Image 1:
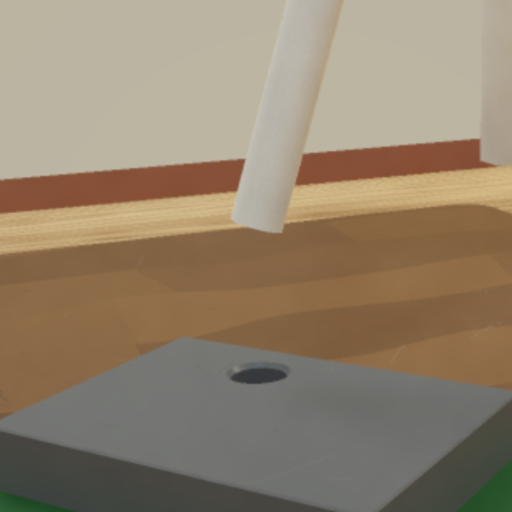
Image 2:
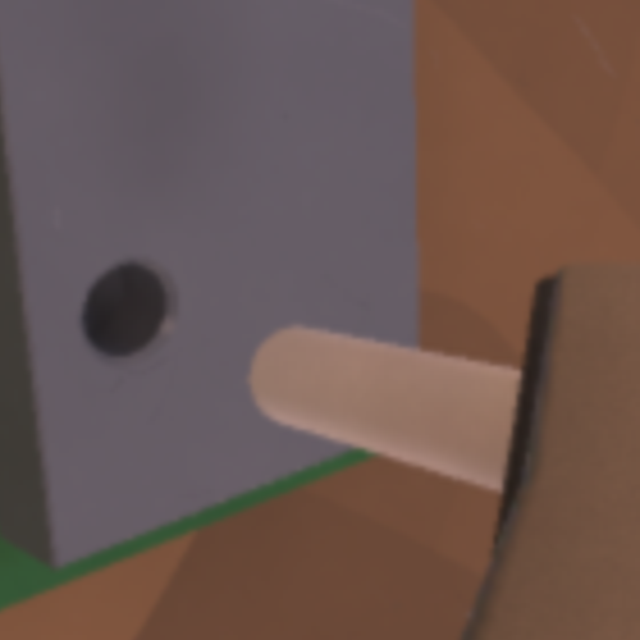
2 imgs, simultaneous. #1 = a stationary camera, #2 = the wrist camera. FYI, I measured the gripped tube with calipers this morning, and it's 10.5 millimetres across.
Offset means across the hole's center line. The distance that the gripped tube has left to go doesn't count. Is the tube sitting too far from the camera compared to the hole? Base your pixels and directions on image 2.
No

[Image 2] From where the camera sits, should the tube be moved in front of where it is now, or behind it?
behind

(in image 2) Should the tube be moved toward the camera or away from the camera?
away from the camera

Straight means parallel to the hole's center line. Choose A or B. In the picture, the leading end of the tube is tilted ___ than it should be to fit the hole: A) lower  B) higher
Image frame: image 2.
A

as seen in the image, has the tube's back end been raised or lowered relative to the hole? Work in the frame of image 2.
it's been raised.

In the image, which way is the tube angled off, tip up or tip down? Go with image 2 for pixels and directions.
Tip down

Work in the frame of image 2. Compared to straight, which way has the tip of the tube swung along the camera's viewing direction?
Away from the camera

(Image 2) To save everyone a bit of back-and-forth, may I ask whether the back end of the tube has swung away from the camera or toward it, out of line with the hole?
Toward

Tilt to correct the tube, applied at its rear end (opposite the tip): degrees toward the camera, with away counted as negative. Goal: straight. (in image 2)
-17°
